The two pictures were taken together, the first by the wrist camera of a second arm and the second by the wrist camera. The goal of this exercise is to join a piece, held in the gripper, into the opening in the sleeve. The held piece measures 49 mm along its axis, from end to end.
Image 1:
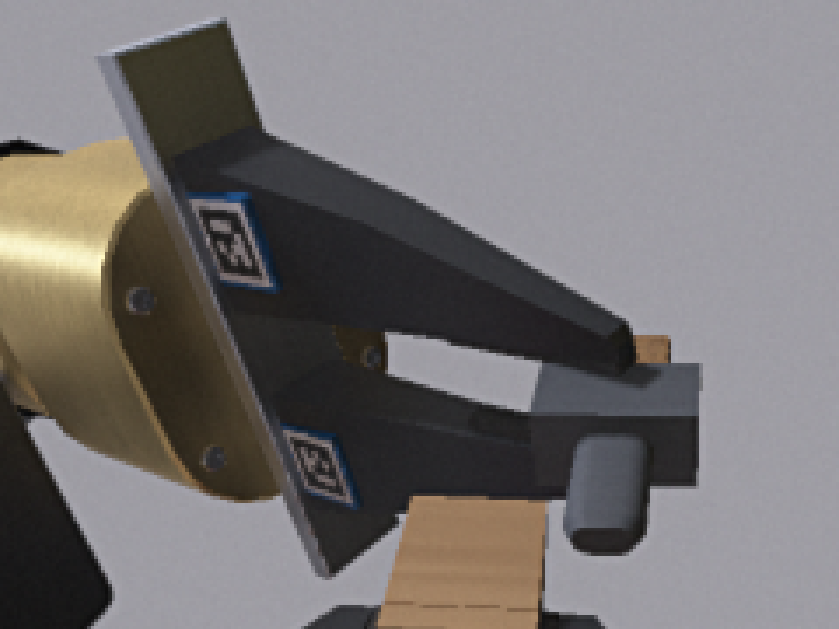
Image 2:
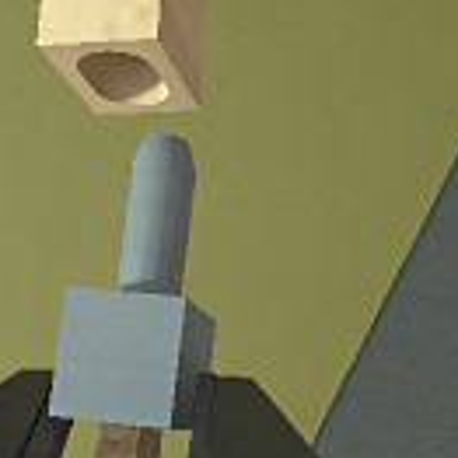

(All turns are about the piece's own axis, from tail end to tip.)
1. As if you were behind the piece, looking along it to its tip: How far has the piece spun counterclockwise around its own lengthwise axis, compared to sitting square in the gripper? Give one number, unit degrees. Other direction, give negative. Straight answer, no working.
+6

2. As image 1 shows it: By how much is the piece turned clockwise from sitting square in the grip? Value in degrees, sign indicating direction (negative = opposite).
+6
